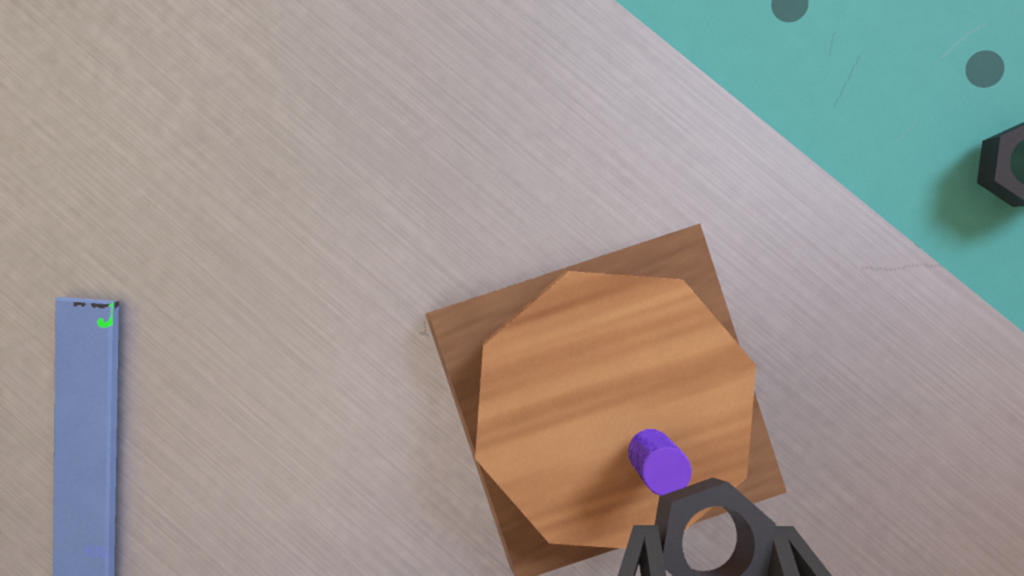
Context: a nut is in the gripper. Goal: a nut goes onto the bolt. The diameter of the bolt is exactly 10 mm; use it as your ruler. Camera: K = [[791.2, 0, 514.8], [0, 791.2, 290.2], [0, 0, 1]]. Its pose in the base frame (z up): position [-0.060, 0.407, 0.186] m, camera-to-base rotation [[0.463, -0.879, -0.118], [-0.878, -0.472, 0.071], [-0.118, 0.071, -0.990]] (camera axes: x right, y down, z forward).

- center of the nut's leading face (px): [702, 535]
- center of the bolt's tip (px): [667, 472]
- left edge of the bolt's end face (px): [642, 472]
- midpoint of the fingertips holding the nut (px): [709, 538]
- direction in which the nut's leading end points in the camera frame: [-0.05, 0.15, 0.99]
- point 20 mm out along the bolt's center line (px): [691, 502]
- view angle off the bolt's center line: 18 degrees
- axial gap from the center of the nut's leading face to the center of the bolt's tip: 27.3 mm
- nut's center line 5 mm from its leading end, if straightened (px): [710, 546]
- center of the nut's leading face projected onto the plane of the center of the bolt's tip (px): [667, 487]
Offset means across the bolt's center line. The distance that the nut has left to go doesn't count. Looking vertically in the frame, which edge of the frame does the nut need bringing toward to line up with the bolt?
The top edge
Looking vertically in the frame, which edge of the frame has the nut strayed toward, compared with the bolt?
The bottom edge
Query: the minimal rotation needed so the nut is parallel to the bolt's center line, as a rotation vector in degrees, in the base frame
[3, -10, -1]
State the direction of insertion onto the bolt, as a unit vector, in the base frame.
[-0.10, 0.10, -0.99]
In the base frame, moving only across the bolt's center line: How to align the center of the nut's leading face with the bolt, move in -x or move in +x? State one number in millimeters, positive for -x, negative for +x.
-2.7
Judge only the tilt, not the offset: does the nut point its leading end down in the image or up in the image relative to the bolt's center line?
down
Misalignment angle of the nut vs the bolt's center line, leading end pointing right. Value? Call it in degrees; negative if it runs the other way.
-2
